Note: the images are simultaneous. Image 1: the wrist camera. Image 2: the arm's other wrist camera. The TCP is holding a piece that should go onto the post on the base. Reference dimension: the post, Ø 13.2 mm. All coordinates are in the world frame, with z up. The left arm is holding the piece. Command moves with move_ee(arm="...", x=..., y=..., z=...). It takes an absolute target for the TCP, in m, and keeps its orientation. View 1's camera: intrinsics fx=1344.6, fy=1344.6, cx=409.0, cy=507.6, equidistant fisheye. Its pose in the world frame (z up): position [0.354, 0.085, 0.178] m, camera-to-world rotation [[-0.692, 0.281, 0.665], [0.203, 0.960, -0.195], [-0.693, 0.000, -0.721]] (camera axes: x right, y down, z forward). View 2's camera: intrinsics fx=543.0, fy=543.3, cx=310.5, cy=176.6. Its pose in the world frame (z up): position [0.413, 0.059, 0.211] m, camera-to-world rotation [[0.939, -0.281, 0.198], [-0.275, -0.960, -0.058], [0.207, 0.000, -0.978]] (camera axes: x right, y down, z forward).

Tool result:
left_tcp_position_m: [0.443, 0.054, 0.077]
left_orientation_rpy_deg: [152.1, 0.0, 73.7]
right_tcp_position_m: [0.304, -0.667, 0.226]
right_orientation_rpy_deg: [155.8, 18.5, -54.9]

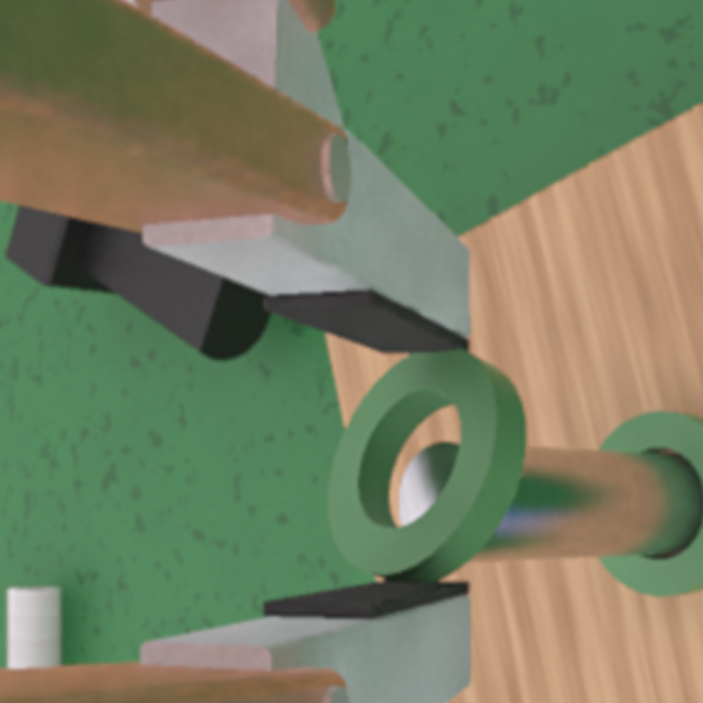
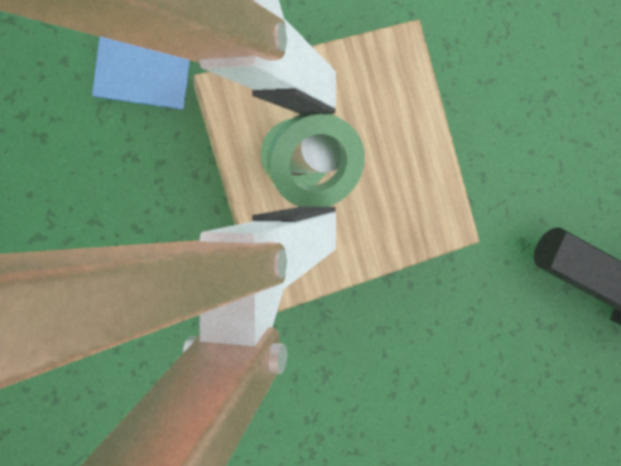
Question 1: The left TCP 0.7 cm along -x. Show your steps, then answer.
Now at [0.443, 0.054, 0.077]
Move by [-0.007, 0.000, 0.000]
x: 0.443 - 0.007 = 0.436
y: 0.054 + 0.000 = 0.054
z: 0.077 + 0.000 = 0.077
So: move_ee(arm="left", x=0.436, y=0.054, z=0.077)

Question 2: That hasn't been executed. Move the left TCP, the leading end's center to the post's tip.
move_ee(arm="left", x=0.448, y=0.056, z=0.072)
